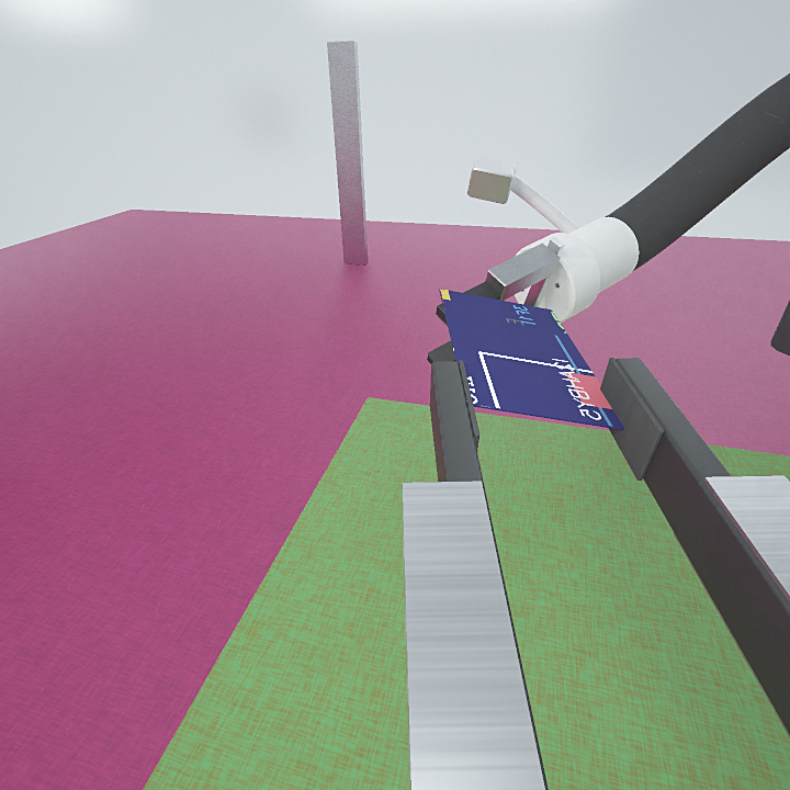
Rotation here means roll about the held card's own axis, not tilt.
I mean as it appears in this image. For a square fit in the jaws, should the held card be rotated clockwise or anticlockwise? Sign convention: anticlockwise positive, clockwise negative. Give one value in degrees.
+13
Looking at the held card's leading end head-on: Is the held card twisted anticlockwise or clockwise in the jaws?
anticlockwise
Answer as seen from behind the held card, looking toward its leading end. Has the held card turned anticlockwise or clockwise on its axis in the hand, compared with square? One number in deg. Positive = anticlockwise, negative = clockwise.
-13
